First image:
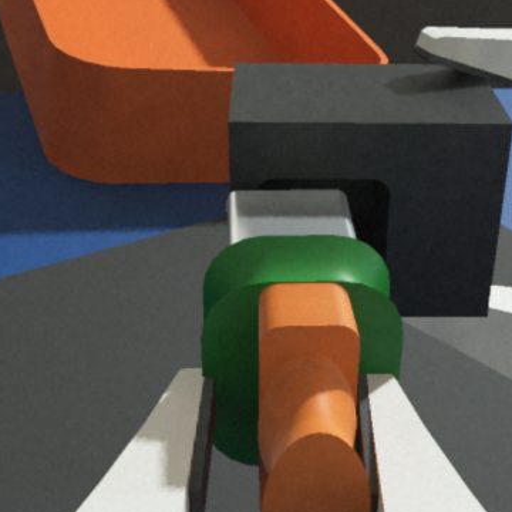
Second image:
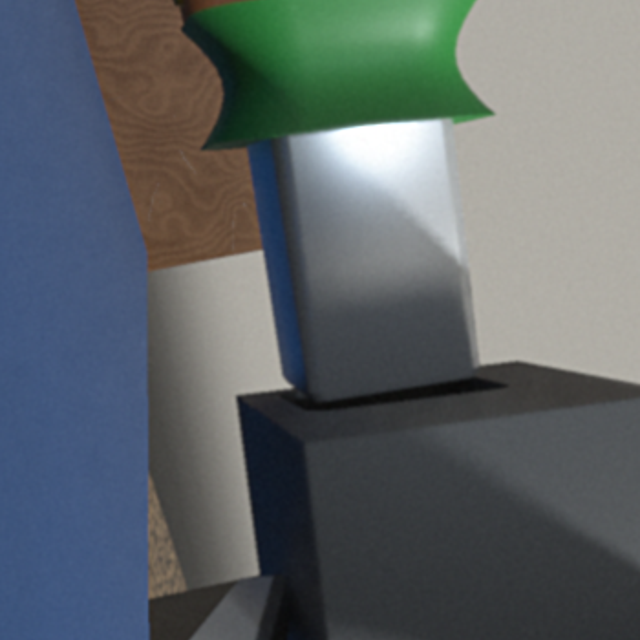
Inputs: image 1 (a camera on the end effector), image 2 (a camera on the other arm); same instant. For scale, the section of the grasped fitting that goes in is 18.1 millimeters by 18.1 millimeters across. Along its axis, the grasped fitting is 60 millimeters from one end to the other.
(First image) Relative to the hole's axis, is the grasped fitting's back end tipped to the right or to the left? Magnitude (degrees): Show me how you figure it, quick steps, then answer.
Tip at [285, 240]
50 mm back along its center line: [309, 448]
If it were straight, that would be at [292, 436]
The difference has a component of 15.1 px to the right
At about 8.83 px/mm, that's 15.1 / 8.83 = 1.7 mm
Its back end leans asin(1.7 / 50) = 2° that way, so its tip points to the left
Final answer: 2° right
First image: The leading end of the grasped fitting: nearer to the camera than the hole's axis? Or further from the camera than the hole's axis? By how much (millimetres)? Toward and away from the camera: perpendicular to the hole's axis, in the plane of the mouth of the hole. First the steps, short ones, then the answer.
The first image: tip at [285, 240], hole at [321, 240]
The second image: tip at [378, 378], hole at [390, 390]
Let g be the gap along the axis, d the offset away from the first image's camera, and s the offset to the right in the first image
s ≈ -5.6 mm
In the first image it looks -0.5 mm out along the axis: 0.44 g + 0.9 d + 0.04 s = -0.5
In the second image it looks 1.4 mm out along the axis: 0.99 g - 0.04 d - 0.11 s = 1.4
Solving: g = 0.8 mm, d = -0.7 mm
Final answer: 0.7 mm nearer
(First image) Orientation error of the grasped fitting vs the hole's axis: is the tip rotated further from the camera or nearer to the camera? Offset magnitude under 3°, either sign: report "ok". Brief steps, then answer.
If it were straight, the grasped fitting would be seen about 26° from end-on
It's seen about 28° from end-on
Its back end leans 28 - 26 = 2° further from the camera, so its tip points nearer to the camera
Final answer: ok
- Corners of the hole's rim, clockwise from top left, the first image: [255, 178], [391, 179], [382, 297], [256, 297]
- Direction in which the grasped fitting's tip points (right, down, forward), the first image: [-0.05, -0.55, 0.84]
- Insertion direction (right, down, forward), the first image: [-0.01, -0.52, 0.86]
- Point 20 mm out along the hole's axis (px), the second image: [369, 189]
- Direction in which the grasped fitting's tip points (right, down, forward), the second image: [0.11, 0.96, 0.27]
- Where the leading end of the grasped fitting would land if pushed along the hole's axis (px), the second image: [379, 385]
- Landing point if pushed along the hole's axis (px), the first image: [285, 238]
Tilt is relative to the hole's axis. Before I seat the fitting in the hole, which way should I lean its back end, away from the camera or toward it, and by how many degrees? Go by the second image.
Away from the camera, by 3 degrees.
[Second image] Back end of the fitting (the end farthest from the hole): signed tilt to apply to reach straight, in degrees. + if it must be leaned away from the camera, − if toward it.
3°
